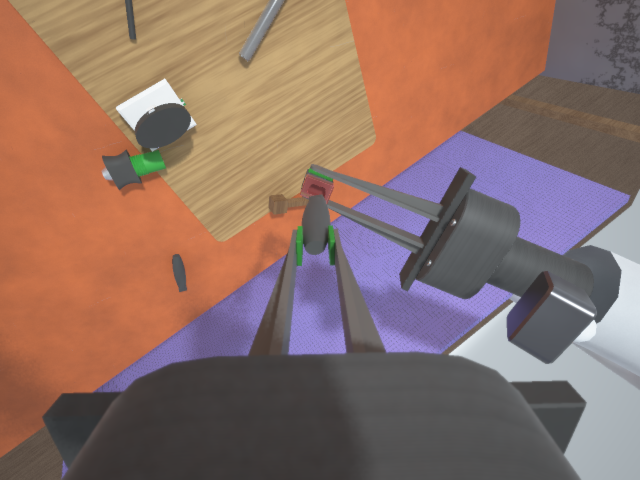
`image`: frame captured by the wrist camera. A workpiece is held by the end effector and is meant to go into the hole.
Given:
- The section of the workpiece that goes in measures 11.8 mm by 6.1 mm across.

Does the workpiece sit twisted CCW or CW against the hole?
It sits twisted 30.9° CCW.

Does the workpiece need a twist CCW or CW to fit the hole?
It needs a 30.9° twist CW.

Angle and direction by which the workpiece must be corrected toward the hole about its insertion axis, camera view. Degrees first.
30.9° clockwise
